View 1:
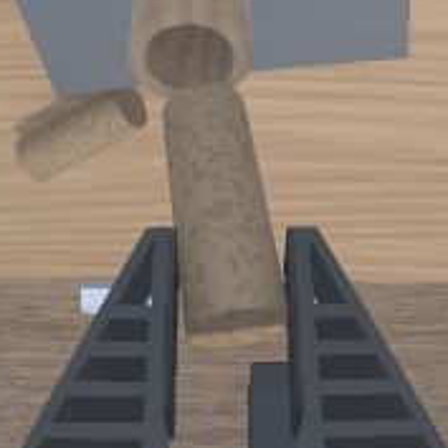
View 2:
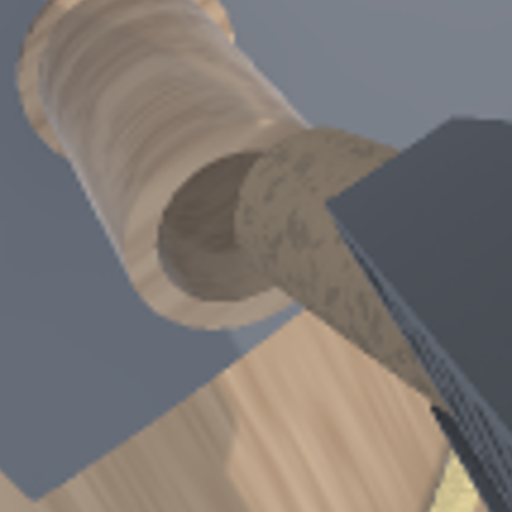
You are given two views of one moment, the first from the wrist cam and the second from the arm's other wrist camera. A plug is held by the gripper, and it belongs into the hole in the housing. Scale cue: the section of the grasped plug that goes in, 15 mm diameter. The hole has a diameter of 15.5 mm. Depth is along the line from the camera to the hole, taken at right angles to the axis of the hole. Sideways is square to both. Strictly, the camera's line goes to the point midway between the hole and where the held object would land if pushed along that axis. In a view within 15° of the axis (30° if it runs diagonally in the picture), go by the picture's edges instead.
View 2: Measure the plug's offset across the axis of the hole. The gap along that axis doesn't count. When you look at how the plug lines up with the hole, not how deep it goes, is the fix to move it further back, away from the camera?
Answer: Yes

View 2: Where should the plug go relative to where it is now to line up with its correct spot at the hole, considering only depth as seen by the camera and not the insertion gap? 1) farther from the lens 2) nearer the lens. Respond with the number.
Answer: 1

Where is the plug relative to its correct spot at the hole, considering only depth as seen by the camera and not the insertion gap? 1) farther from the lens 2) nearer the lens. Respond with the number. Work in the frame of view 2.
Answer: 2

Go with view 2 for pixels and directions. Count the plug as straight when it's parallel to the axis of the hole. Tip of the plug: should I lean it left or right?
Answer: Right.

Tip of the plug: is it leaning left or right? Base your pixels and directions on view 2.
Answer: Left.

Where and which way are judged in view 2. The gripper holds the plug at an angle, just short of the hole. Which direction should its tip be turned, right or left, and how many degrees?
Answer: Right, 10 degrees

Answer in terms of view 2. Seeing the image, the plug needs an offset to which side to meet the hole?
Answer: The left

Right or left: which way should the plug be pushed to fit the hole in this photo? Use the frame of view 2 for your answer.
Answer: It should be pushed to the left.

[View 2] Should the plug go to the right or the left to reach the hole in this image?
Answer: The left

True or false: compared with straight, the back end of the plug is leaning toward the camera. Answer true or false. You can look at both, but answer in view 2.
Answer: true
